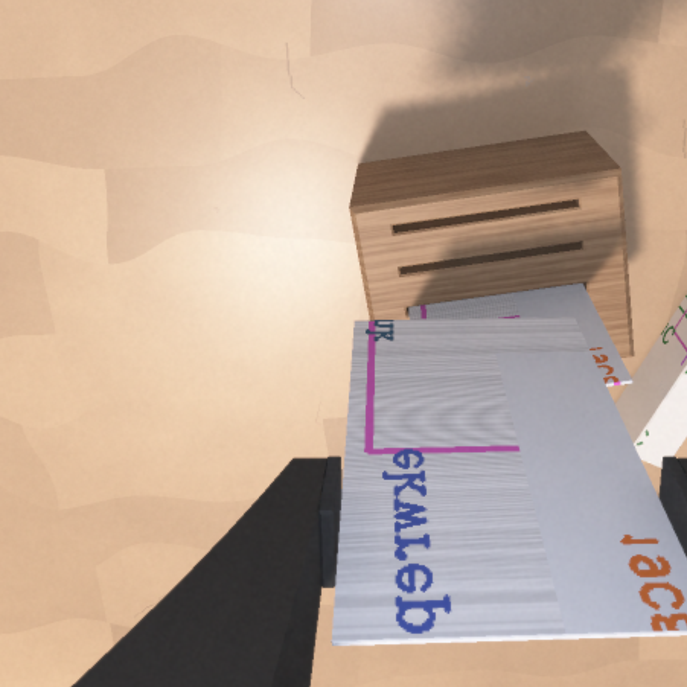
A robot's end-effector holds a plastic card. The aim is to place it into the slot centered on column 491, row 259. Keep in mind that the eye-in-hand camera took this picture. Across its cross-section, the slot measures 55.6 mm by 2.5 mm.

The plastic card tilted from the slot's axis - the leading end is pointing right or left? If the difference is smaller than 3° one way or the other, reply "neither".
neither

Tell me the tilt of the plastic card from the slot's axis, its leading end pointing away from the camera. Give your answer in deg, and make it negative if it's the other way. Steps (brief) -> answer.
Leading end at [464, 320]
50 mm back along its center line: [492, 460]
If it were straight, that would be at [485, 452]
The difference has a component of 9.2 px away from the camera
At about 4.62 px/mm, that's 9.2 / 4.62 = 2.0 mm
Its tail end leans asin(2.0 / 50) = 2° that way, so its leading end points toward the camera
=> -2

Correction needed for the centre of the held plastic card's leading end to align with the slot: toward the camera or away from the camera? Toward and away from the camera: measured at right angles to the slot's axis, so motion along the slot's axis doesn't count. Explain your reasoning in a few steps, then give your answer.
Leading end at [464, 320], slot at [491, 259]
Gap along the axis ≈ 43.8 mm
Pushed straight in, it lands at [453, 249]
Its miss has a component of 16.8 px toward the camera
Scale that way ≈ 3.06 px/mm
Offset = 16.8 / 3.06 = 5.5 mm
=> Away

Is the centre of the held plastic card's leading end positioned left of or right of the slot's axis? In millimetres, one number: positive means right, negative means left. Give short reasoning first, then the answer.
Leading end at [464, 320], slot at [491, 259]
Gap along the axis ≈ 43.8 mm
Pushed straight in, it lands at [453, 249]
Its miss has a component of 34.9 px left
Scale that way ≈ 3.33 px/mm
Offset = 34.9 / 3.33 = 10.5 mm
=> -10.5

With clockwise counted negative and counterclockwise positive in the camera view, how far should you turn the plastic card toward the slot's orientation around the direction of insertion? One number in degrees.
+9°

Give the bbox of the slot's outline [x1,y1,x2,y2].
[399, 242, 583, 275]

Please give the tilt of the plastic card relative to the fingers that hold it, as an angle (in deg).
5°

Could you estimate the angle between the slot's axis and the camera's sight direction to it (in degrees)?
25°

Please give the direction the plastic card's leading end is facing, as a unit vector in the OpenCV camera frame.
[-0.03, -0.33, 0.94]

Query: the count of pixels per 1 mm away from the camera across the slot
3.0

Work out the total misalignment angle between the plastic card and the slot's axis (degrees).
2°
